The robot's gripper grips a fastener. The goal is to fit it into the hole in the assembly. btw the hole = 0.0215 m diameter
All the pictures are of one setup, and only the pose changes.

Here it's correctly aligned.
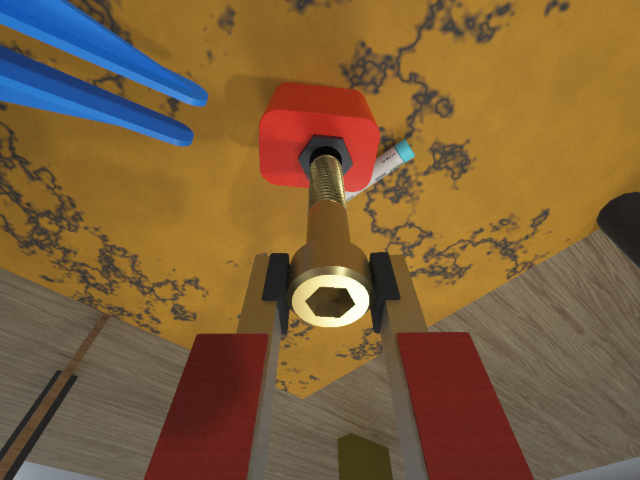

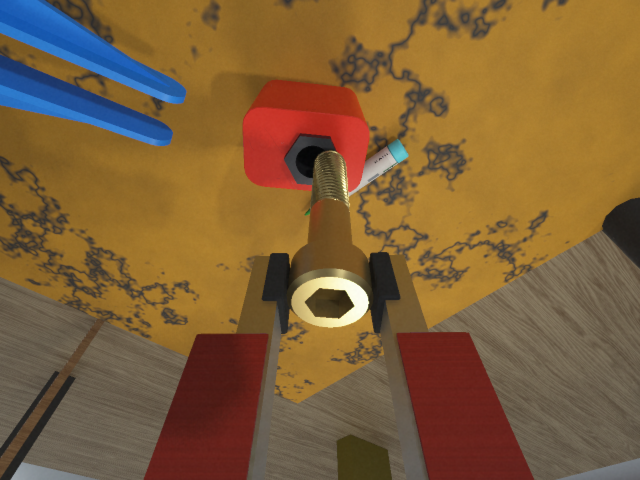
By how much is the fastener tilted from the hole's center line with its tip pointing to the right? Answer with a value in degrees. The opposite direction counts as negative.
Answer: 1

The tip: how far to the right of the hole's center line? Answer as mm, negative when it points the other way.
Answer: 10.5
